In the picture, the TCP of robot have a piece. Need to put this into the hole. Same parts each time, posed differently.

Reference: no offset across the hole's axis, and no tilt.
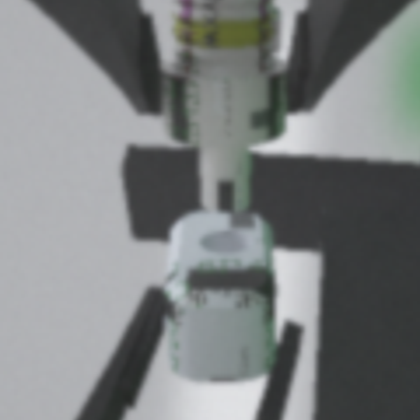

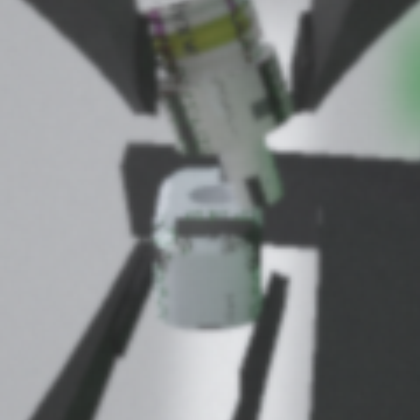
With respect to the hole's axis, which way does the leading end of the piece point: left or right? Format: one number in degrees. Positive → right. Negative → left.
18
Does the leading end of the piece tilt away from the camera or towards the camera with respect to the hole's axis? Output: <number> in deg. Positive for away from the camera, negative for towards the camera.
1
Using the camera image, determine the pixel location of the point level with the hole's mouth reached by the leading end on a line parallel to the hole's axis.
(260, 209)

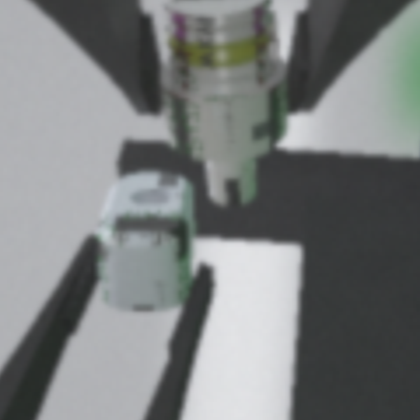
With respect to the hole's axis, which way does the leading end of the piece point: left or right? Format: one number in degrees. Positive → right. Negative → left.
4
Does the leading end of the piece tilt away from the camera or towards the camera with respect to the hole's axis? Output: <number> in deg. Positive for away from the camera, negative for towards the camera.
13
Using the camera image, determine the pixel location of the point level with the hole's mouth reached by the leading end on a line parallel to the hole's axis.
(233, 247)

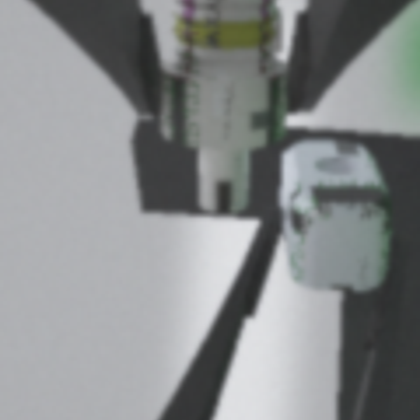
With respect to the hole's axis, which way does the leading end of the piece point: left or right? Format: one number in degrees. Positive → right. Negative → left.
-1
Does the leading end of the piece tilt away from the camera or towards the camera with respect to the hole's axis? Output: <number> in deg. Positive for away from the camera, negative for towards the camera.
-1
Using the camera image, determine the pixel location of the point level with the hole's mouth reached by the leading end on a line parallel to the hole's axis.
(223, 204)

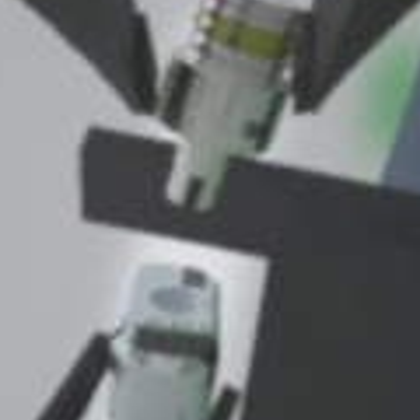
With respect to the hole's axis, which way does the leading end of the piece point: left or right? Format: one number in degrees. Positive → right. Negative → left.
-9
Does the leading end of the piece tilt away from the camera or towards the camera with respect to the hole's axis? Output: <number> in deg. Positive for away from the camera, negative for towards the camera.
0
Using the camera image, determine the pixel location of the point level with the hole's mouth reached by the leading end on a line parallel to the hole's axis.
(176, 290)

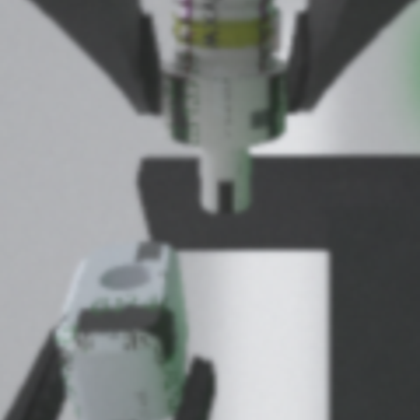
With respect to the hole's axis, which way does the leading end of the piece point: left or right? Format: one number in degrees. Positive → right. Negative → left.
-4
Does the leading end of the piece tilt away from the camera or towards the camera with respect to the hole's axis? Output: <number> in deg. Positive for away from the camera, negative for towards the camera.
1
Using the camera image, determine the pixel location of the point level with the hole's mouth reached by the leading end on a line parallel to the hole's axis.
(229, 242)
